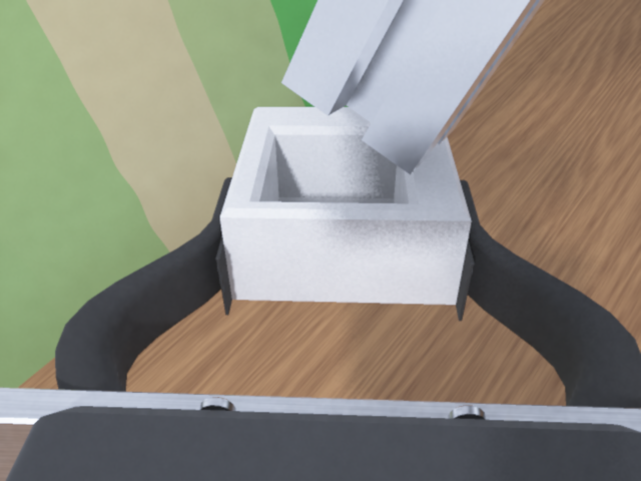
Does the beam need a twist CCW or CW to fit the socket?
It needs a 26° twist CCW.

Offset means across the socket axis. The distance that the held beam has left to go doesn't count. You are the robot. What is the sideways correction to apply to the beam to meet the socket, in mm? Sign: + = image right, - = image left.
-8 mm

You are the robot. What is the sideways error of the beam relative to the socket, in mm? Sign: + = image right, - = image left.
+8 mm

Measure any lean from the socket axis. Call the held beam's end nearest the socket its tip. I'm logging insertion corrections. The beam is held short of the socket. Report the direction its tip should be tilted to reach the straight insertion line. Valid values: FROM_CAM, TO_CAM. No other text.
TO_CAM

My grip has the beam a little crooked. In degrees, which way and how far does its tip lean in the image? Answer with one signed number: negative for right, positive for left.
26°

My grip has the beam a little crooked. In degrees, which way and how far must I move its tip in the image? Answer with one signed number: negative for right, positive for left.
-26°

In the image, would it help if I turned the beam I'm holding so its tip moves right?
Yes
